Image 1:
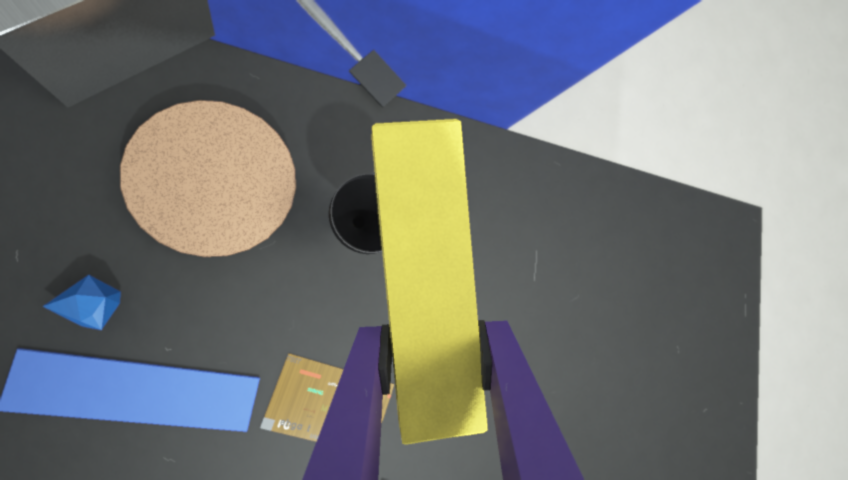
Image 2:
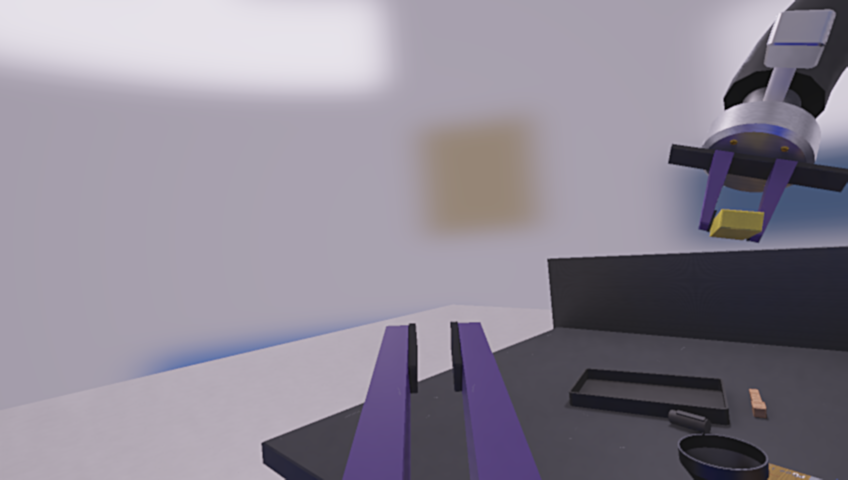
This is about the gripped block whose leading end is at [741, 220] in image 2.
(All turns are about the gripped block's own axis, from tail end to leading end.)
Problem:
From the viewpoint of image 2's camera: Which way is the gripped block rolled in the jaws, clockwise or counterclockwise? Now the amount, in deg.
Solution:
counterclockwise, 9°

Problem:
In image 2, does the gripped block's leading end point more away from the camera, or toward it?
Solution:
toward
